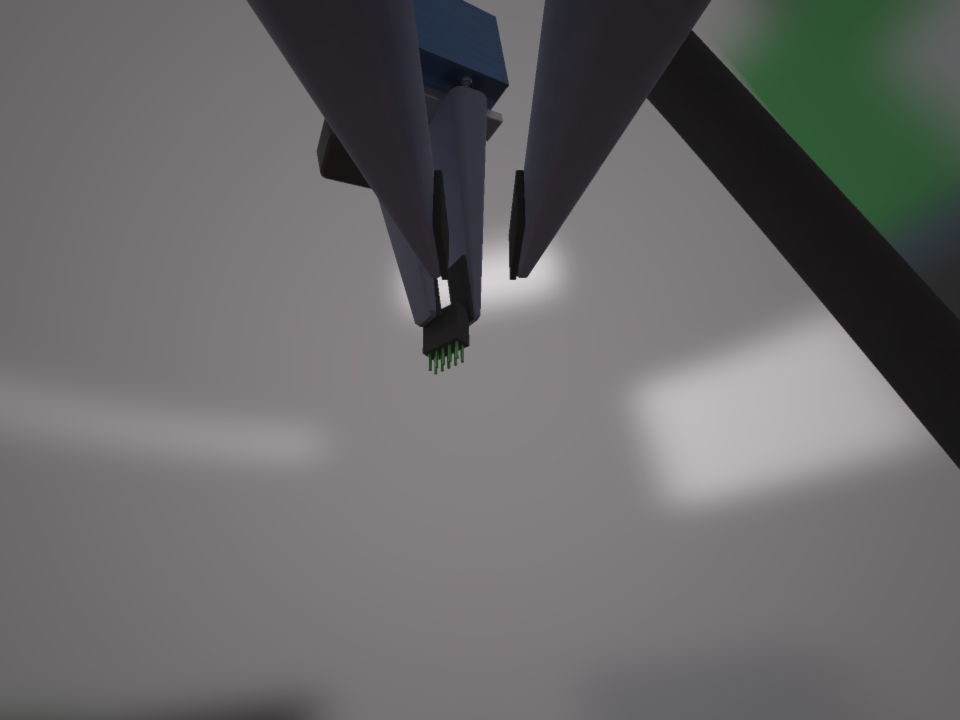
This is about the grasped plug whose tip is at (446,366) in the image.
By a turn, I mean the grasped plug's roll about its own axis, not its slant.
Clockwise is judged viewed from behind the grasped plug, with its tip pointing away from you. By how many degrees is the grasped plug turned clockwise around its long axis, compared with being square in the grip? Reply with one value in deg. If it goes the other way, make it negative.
-26

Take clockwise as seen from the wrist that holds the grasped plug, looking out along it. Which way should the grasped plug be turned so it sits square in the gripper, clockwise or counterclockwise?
clockwise

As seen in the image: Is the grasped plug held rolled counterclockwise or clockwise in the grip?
clockwise

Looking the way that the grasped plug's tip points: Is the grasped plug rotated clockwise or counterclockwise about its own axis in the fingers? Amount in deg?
26 degrees counterclockwise
